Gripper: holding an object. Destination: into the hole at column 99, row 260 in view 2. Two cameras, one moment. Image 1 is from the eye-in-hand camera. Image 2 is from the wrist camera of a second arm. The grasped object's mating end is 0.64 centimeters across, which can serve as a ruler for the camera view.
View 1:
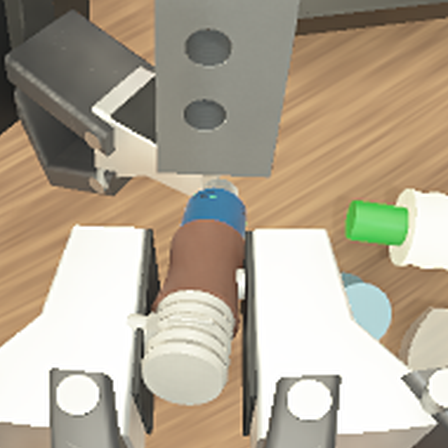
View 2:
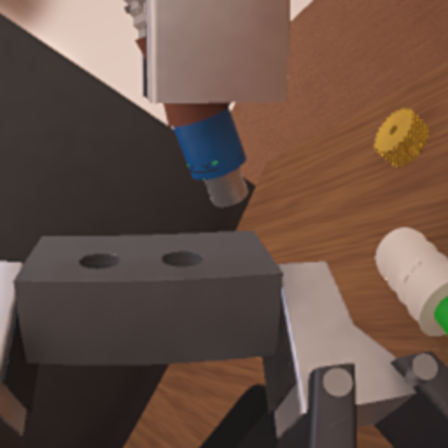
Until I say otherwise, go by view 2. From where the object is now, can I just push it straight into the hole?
No. Swing the object's tail end 20° right and 8° farther from the camera, pivoting on its leading end. Shift the object 22.6 mm left and 3.9 mm closer to the camera. Then slide it straight in.

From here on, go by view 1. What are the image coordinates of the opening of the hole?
[208, 48]

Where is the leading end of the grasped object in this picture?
[219, 194]

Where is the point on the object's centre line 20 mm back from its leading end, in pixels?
[205, 268]

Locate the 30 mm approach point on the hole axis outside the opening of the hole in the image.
[203, 209]

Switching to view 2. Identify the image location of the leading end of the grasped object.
[230, 197]

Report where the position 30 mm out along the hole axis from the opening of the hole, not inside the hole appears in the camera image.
[90, 80]

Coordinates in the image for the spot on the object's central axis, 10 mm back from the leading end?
[211, 145]

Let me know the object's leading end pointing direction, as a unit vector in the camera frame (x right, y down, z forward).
[0.36, 0.90, 0.26]

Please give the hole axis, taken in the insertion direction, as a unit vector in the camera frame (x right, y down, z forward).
[0.02, 0.99, 0.14]

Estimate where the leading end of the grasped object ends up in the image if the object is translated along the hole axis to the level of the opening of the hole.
[229, 249]

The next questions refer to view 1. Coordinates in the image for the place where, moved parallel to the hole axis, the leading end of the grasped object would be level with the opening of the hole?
[220, 152]

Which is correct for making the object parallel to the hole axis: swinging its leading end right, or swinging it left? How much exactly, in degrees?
6° left

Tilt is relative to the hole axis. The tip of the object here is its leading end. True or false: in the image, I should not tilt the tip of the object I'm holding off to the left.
False
